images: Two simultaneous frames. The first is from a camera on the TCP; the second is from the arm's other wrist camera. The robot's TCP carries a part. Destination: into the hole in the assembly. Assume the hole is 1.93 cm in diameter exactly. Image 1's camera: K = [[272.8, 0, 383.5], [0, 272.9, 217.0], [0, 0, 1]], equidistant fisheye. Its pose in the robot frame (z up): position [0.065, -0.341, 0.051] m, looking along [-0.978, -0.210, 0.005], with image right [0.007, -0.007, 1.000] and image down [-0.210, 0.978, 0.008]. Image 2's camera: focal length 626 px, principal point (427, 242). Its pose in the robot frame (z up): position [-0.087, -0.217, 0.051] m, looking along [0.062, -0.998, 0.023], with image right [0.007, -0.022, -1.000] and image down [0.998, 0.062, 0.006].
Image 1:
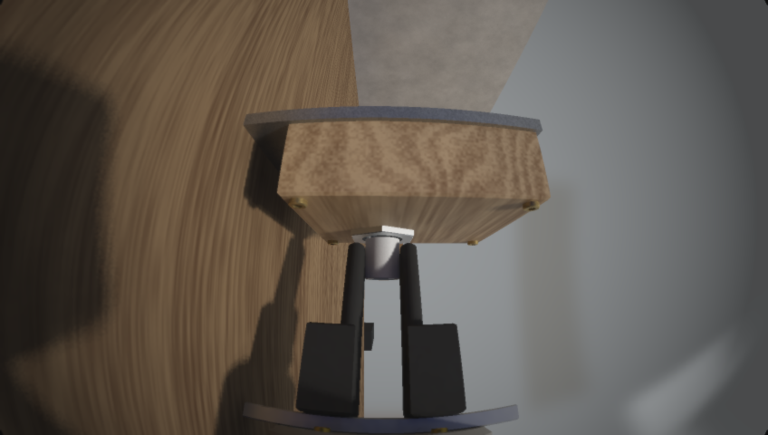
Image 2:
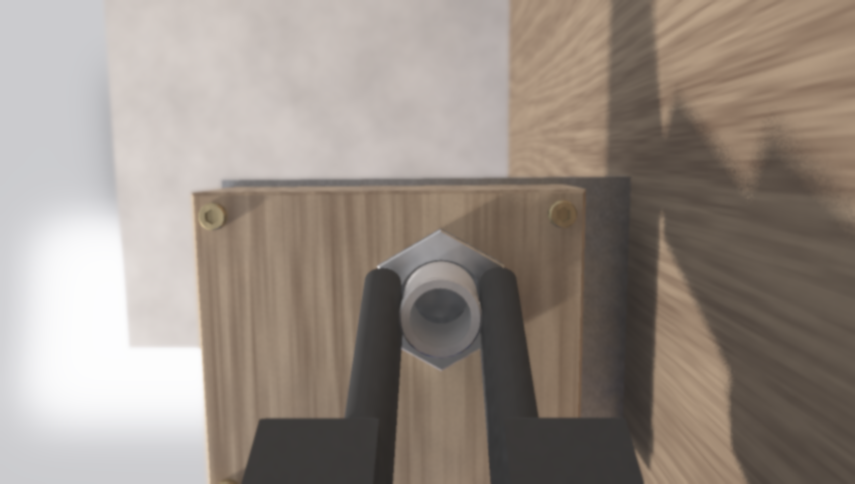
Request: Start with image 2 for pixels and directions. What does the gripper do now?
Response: Move the part 1.0 mm down in the image. Then push it straight in.

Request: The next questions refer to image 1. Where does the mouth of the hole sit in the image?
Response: (382, 239)

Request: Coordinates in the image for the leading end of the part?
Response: (382, 240)

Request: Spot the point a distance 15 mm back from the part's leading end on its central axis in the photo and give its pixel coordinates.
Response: (382, 271)

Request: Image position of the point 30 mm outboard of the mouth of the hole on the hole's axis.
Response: (381, 302)

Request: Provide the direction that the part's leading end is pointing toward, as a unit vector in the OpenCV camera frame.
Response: [0.00, -0.96, 0.28]

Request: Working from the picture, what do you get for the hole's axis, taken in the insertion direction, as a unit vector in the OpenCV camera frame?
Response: [0.01, -0.96, 0.28]

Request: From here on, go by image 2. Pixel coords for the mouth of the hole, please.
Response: (441, 301)

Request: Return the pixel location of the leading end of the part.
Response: (440, 297)

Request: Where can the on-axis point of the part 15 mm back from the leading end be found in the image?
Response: (440, 313)

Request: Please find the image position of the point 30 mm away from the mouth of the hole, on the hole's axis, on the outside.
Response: (441, 339)

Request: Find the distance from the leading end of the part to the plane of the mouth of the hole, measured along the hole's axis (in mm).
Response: 0.2 mm

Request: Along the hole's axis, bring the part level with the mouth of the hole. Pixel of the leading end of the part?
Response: (440, 297)

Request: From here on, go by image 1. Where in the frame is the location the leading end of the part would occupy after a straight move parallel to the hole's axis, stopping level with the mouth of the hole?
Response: (382, 239)
